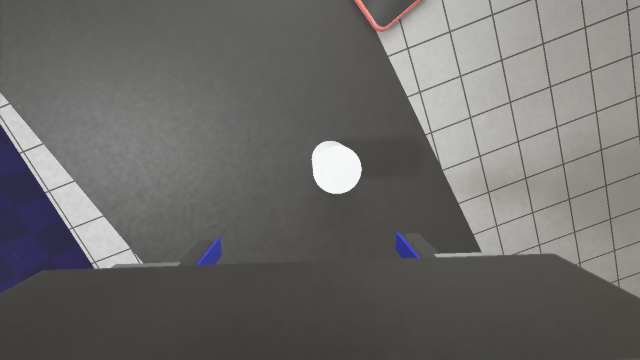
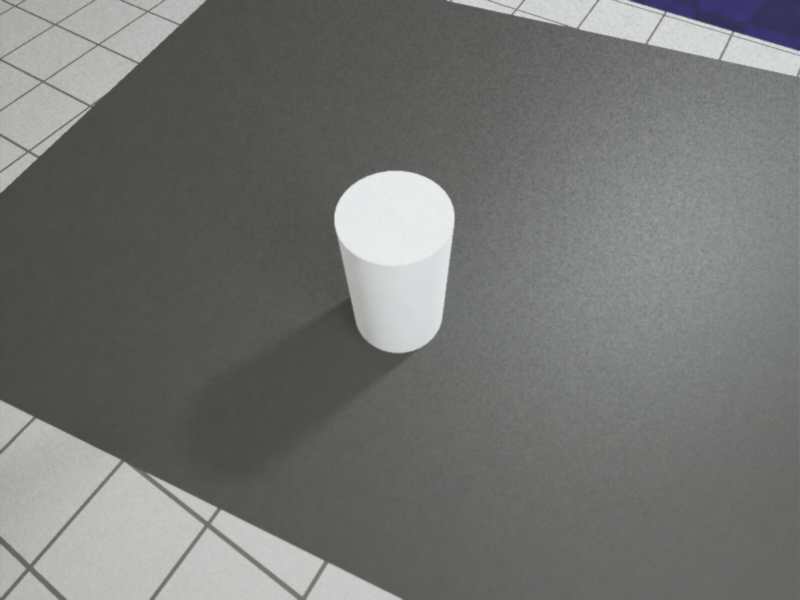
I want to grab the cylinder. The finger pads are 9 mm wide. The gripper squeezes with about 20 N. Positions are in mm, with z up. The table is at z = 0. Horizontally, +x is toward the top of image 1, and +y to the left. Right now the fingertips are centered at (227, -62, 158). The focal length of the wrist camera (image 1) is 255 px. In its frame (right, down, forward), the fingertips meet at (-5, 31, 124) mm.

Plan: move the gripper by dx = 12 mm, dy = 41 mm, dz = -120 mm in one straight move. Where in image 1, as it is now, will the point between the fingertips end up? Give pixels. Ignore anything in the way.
(264, 174)

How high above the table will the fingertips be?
39 mm

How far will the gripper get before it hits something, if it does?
About 96 mm

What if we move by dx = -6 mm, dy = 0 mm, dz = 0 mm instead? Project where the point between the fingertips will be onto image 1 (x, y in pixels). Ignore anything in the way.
(309, 253)

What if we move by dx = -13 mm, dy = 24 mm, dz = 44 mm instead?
(237, 343)
